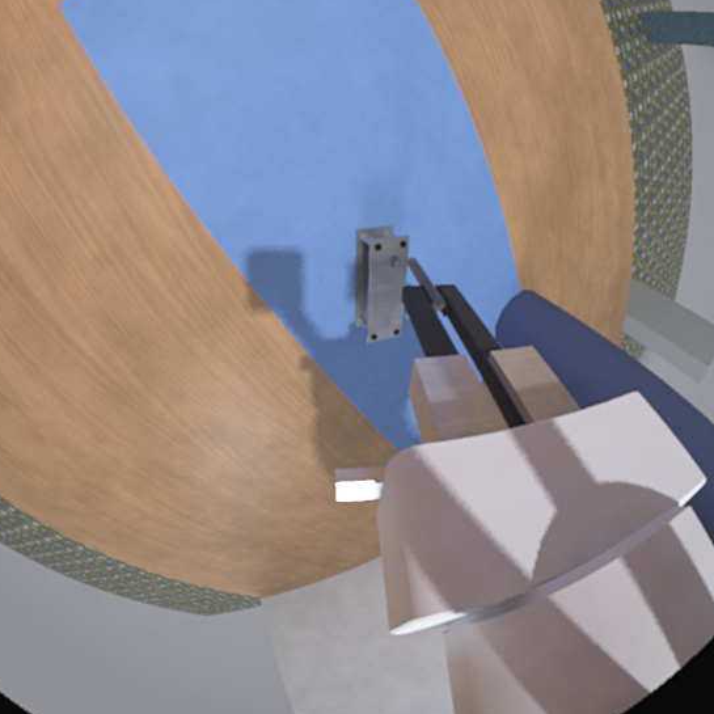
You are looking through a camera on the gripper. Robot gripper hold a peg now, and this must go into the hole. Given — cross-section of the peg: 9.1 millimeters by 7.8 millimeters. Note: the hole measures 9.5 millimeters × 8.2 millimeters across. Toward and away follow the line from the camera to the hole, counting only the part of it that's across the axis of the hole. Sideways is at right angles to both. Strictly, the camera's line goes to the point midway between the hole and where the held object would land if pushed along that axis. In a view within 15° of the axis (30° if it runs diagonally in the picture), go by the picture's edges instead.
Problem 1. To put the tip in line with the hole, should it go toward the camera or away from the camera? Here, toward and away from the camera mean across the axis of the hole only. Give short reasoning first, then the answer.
Tip at (412, 262), hole at (393, 260)
Gap along the axis ≈ 7.2 mm
Pushed straight in, it lands at (407, 258)
Its miss has a component of 10.0 px away from the camera
Scale that way ≈ 1.11 px/mm
Offset = 10.0 / 1.11 = 9.0 mm
=> toward

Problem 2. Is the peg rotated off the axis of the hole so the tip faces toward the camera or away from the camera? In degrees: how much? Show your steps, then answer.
Tip at (412, 262)
50 mm back along its center line: (432, 294)
If it were straight, that would be at (452, 291)
The difference has a component of 12.3 px toward the camera
At about 1.18 px/mm, that's 12.3 / 1.18 = 10.4 mm
Its back end leans asin(10.4 / 50) = 12° that way, so its tip points away from the camera
=> away, 12 degrees

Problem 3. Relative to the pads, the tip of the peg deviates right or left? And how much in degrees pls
0 degrees

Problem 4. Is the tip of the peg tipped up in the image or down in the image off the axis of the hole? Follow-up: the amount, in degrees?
up, 10 degrees
